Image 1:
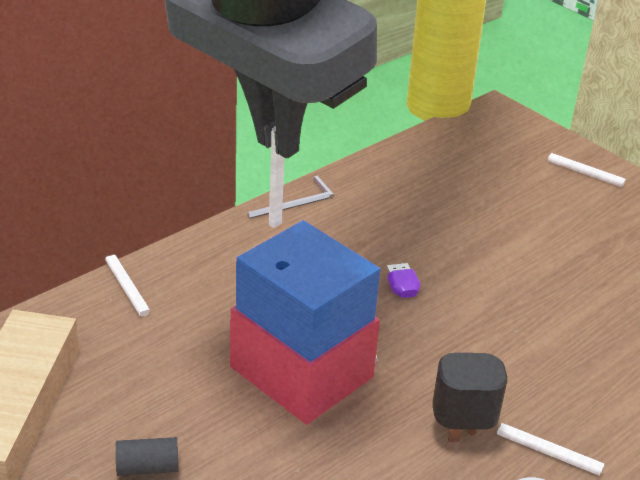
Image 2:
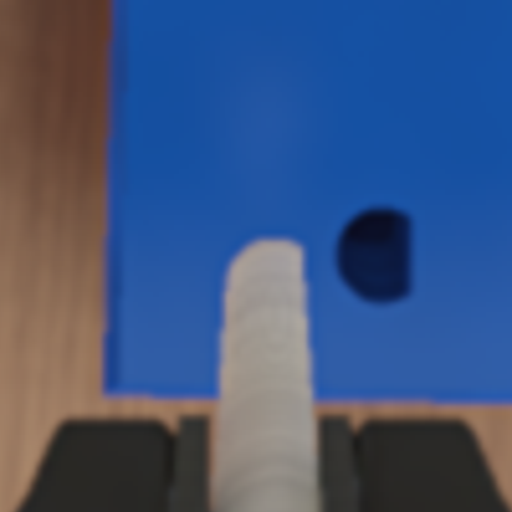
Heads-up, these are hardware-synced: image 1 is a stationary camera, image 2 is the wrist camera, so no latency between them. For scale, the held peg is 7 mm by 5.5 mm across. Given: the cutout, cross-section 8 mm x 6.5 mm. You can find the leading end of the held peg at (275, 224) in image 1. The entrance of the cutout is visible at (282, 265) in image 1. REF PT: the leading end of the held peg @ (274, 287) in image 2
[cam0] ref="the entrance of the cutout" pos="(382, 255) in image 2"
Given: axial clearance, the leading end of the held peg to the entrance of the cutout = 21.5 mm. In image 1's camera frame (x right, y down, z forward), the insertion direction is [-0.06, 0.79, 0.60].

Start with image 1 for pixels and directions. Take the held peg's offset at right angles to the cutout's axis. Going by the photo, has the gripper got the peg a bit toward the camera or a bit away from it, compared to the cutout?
A bit away from the camera, 8.3 mm.
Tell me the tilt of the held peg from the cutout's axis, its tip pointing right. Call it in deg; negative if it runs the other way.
0
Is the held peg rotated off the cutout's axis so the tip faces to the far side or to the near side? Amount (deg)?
0°
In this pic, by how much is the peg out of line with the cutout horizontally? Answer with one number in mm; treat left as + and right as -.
+4.9 mm
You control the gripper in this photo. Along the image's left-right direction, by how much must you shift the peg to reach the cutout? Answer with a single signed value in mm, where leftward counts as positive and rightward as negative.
-4.9 mm
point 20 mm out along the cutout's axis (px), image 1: (283, 236)
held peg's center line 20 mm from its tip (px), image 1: (276, 193)
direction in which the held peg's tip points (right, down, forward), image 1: [-0.06, 0.79, 0.60]
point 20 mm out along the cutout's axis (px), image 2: (397, 319)
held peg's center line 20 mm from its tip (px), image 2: (275, 365)
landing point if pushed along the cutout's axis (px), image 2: (272, 222)
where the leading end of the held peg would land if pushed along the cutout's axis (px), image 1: (274, 255)
